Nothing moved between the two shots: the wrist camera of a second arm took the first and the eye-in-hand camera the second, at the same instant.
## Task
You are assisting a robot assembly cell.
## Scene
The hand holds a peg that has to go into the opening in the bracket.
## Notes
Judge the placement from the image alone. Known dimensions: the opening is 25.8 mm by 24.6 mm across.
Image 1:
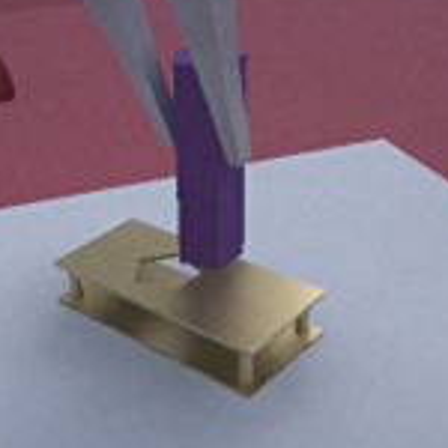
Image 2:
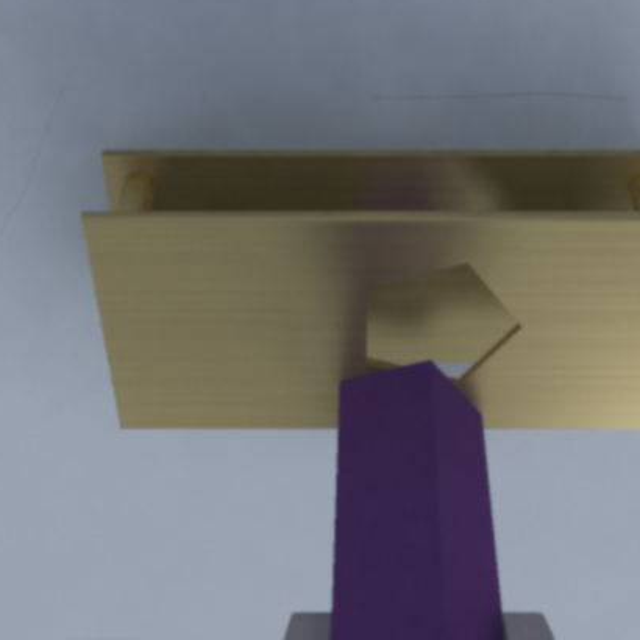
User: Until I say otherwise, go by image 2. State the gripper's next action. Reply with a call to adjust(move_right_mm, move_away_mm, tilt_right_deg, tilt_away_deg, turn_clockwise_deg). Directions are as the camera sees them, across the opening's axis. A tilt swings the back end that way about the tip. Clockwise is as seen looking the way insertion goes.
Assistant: adjust(6.1, -18.8, 0, 0, 0)
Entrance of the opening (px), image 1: (166, 270)
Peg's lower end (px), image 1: (208, 252)
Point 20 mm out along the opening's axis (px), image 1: (163, 222)
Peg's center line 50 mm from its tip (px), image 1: (207, 128)
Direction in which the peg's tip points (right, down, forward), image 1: [0.06, 0.85, 0.52]
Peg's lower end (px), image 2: (403, 414)
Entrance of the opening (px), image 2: (436, 327)
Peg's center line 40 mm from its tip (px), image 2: (409, 620)
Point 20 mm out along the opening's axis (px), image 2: (443, 419)
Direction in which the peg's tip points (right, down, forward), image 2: [0.01, -0.62, 0.79]
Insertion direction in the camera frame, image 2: [0.00, -0.62, 0.79]
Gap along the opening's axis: 0.2 mm
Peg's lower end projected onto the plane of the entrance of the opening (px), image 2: (403, 413)
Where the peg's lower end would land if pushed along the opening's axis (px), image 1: (208, 253)
